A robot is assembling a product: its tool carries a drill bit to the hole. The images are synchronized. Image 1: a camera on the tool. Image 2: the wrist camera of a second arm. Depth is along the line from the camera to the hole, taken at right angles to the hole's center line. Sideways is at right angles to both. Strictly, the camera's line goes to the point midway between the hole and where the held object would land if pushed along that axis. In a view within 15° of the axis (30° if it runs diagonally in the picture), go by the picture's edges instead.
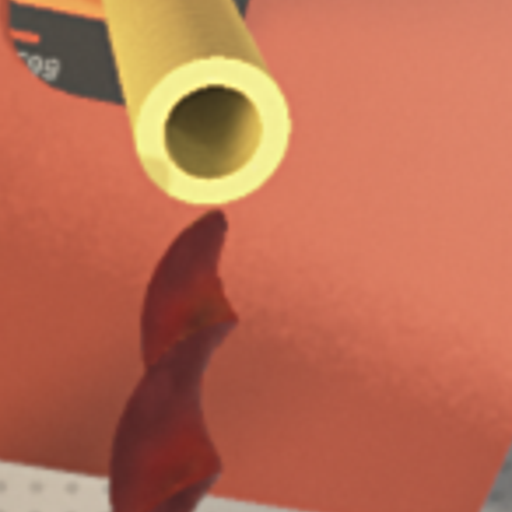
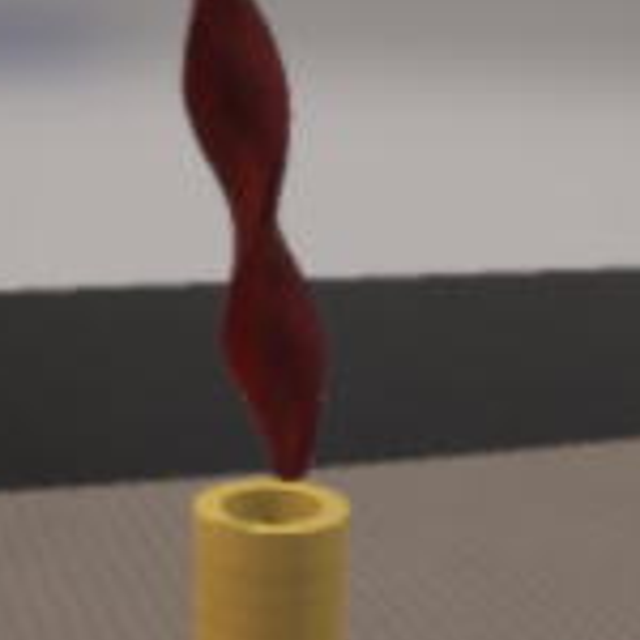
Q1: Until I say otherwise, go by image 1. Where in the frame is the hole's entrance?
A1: [212, 132]
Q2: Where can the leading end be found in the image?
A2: [201, 246]
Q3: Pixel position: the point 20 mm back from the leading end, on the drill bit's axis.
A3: [181, 367]
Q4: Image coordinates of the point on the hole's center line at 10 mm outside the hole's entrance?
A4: [228, 175]
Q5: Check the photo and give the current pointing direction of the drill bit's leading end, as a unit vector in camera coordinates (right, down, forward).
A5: [0.17, -0.55, 0.81]
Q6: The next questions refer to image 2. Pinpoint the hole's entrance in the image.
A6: [271, 505]
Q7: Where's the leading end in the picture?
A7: [291, 461]
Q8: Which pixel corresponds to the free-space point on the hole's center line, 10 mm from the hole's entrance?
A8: [274, 398]
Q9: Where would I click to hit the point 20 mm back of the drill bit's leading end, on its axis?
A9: [256, 229]
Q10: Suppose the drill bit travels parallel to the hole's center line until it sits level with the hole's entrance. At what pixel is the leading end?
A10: [288, 539]
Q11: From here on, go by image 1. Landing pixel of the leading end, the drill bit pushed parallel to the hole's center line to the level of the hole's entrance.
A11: [192, 214]
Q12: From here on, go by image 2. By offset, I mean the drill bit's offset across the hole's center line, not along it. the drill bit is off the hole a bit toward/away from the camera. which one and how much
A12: toward, 8.0 mm
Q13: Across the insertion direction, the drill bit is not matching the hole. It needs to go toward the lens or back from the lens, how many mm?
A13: Back from the lens, 8.0 mm.
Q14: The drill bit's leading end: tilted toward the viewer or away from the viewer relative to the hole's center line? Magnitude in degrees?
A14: away, 7°
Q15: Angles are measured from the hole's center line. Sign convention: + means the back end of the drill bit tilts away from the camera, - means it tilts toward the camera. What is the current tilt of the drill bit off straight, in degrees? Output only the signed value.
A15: -7
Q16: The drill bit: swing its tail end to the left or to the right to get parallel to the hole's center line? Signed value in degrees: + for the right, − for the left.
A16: 9
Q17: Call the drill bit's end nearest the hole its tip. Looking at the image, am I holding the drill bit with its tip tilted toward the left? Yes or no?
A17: No
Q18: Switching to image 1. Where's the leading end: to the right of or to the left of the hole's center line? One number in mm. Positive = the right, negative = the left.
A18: -4.1
